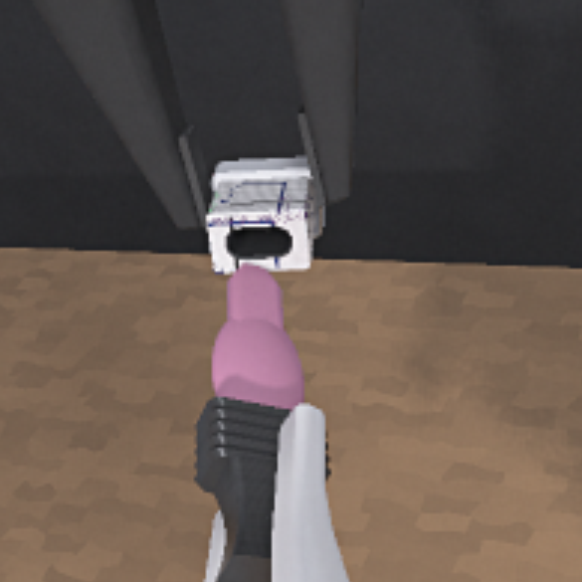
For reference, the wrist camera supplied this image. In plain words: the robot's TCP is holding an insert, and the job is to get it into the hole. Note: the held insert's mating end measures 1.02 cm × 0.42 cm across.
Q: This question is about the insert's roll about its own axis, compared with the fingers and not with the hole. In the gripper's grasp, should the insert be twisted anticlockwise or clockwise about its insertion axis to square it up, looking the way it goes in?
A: Clockwise

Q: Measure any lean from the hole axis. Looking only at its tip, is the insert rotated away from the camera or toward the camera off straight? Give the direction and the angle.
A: Toward the camera, 13°

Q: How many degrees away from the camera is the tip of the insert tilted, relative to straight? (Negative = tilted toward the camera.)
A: -13°

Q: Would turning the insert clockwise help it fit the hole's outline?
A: No.

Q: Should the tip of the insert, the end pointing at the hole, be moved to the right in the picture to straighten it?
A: Yes

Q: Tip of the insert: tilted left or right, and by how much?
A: Left by 10°

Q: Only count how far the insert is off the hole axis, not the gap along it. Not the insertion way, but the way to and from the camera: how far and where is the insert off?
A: 5 mm too far from the camera
